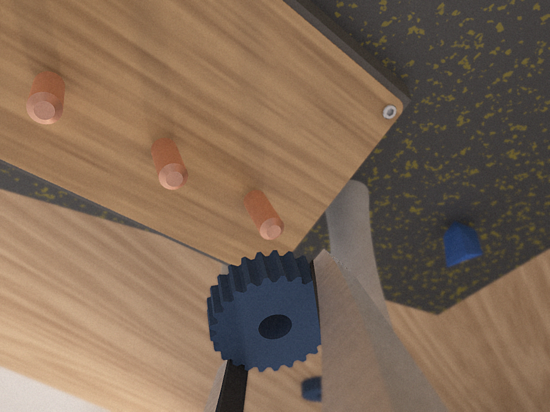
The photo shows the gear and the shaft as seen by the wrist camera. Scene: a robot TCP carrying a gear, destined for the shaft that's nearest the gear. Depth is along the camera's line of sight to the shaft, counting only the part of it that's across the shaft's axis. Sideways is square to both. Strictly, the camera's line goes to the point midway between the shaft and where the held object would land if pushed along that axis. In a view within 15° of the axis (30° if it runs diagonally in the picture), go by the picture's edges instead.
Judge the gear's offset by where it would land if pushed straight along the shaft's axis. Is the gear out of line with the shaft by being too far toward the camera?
No
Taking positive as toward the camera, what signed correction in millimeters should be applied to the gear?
+1.7 mm
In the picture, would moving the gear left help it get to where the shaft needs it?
No
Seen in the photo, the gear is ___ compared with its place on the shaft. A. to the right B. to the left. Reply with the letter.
B
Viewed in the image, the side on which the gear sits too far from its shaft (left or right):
Left
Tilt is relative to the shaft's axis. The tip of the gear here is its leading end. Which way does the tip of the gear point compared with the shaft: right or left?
Right
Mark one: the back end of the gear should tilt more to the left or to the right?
right
